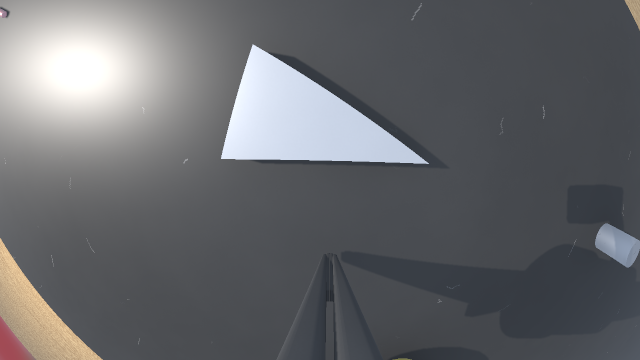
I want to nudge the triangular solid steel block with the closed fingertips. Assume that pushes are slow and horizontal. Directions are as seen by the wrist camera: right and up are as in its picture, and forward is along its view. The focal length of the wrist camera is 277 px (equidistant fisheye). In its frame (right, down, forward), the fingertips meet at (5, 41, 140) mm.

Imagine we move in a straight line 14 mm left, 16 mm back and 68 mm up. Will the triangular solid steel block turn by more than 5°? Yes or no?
No

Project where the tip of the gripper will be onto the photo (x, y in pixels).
(300, 121)

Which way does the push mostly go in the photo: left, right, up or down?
up

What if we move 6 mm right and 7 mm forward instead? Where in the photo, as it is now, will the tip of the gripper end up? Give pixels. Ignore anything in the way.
(340, 254)

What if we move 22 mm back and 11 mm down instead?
(330, 294)

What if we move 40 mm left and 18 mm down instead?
(255, 287)
